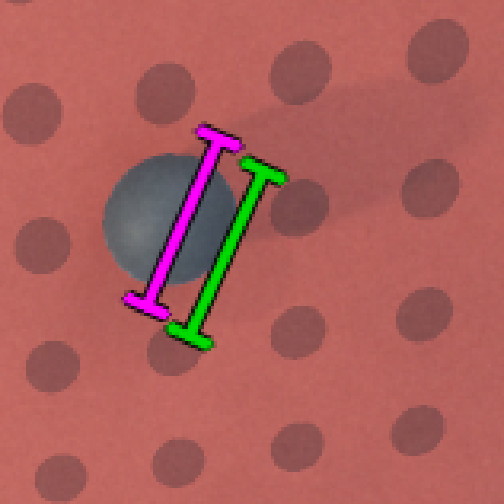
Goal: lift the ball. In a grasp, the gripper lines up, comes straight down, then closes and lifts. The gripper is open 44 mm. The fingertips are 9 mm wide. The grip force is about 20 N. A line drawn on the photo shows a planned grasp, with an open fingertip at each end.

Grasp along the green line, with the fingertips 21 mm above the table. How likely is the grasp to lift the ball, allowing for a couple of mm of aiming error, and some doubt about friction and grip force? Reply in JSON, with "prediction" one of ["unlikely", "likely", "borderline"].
{"prediction": "unlikely"}
